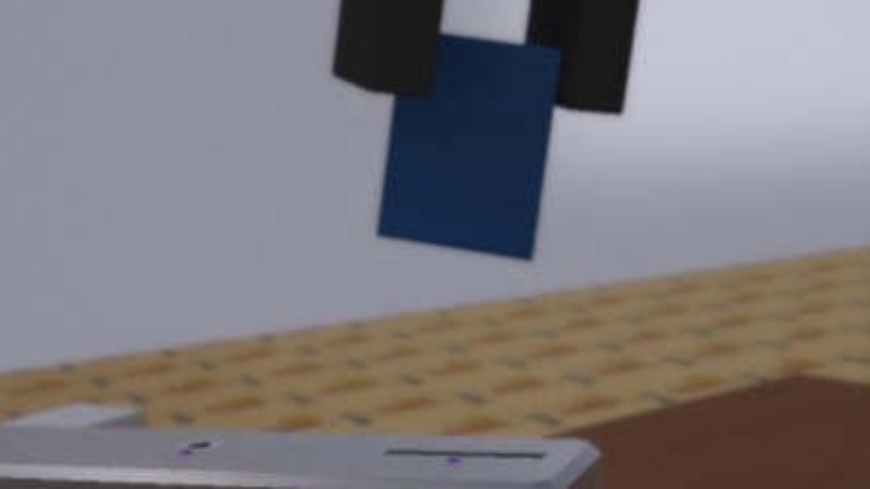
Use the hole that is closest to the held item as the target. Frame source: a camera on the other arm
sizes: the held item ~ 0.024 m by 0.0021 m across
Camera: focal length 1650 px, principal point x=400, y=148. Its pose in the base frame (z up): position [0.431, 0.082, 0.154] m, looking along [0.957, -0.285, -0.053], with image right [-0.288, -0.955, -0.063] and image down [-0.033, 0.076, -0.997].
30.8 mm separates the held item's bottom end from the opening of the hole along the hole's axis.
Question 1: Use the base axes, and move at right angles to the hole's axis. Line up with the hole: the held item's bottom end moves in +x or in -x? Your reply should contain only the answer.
-x

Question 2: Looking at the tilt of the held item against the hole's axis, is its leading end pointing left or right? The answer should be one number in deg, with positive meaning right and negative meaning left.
-11

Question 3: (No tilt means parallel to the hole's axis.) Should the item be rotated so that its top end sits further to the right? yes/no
no

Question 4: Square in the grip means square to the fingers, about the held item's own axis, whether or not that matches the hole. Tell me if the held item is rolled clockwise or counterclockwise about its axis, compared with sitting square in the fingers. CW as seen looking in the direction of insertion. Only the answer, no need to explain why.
clockwise

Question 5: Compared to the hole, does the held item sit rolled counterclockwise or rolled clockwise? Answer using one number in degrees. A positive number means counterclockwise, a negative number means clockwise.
+10

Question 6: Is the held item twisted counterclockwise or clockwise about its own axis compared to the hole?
counterclockwise

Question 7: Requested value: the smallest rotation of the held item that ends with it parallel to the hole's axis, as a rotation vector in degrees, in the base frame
[-9, 8, 0]

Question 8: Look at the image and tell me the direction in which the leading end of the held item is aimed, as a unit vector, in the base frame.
[0.13, 0.16, -0.98]

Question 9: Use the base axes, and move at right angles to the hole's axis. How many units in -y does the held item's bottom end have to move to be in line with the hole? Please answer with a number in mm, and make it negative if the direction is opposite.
-1

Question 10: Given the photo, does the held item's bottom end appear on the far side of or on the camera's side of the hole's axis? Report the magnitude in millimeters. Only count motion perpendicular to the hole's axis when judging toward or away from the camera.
2 mm to the far side

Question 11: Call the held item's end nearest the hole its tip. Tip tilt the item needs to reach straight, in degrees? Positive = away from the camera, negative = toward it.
-4°

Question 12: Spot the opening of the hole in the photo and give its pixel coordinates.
x=463, y=453

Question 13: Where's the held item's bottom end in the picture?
x=454, y=248

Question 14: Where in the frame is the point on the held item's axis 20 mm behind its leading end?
x=471, y=117

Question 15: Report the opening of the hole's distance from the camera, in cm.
25.3 cm

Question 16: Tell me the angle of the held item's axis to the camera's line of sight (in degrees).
79

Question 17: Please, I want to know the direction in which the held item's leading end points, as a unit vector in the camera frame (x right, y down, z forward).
[-0.13, 0.98, 0.13]

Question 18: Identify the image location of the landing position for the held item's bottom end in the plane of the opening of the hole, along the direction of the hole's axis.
x=466, y=449
